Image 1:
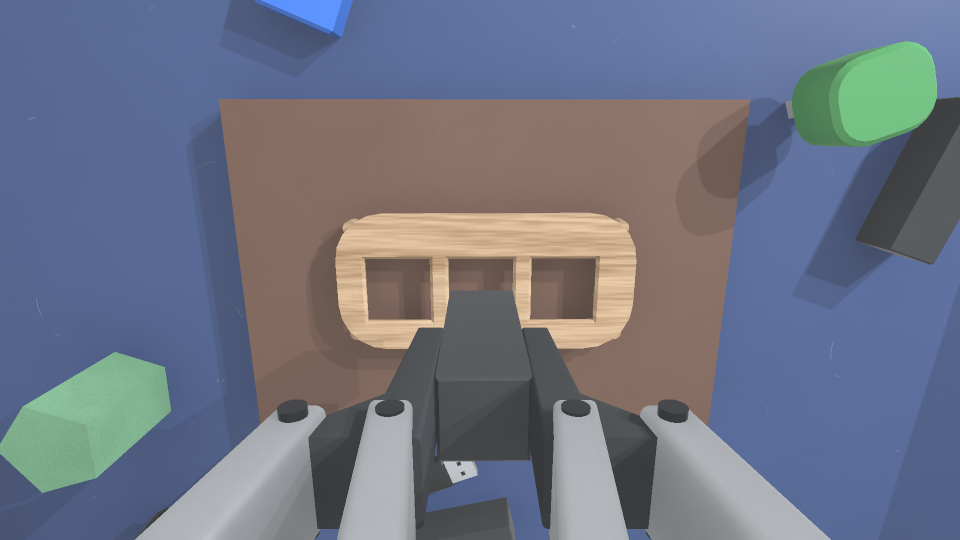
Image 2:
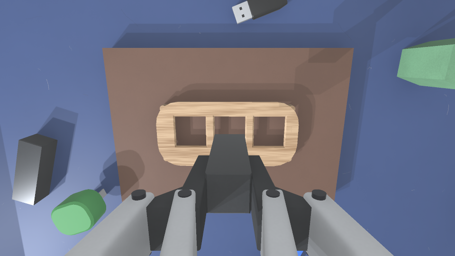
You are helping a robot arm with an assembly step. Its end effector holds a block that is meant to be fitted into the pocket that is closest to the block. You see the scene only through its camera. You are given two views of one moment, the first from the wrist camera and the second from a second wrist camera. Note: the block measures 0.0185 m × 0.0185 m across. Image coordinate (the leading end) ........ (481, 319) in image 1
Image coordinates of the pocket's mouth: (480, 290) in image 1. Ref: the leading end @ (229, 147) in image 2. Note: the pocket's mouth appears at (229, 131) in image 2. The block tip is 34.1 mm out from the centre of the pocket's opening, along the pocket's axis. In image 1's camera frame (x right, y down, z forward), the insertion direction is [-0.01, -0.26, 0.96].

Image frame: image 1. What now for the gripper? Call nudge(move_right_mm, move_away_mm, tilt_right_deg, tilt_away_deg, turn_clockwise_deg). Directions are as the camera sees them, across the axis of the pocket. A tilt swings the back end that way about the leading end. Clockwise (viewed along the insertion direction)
nudge(0.0, 1.3, 0, 0, 0)
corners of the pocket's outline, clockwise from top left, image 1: (448, 259), (513, 259), (512, 320), (449, 321)
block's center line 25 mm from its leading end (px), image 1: (482, 353)
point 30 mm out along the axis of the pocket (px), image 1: (481, 318)
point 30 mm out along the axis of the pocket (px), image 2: (229, 143)
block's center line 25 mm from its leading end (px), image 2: (229, 163)
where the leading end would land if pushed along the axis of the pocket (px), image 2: (229, 133)
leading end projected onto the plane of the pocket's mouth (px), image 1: (480, 287)

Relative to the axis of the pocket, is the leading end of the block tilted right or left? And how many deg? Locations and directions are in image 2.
0°
